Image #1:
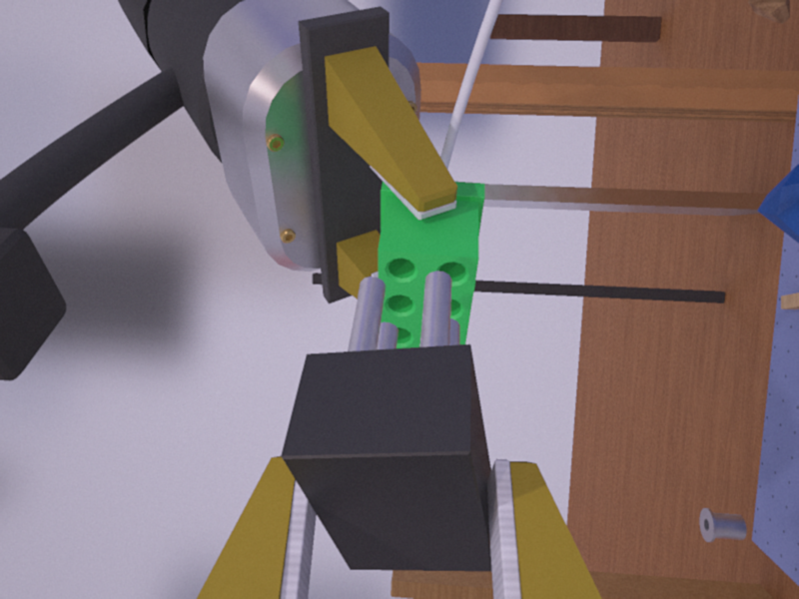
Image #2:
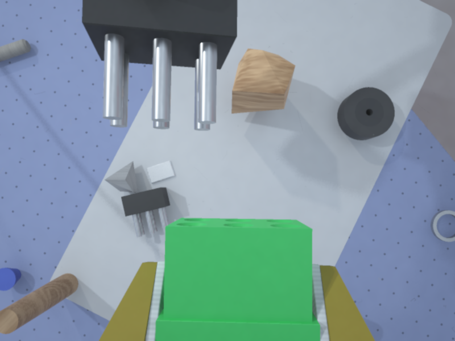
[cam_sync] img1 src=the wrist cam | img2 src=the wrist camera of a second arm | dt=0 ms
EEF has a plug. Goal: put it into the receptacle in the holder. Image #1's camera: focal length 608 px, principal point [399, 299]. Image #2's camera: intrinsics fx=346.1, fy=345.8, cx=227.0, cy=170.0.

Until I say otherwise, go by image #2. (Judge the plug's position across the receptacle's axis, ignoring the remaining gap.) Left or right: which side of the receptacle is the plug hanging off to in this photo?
left
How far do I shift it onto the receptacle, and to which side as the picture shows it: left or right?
21.6 mm to the right
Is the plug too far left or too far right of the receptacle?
left
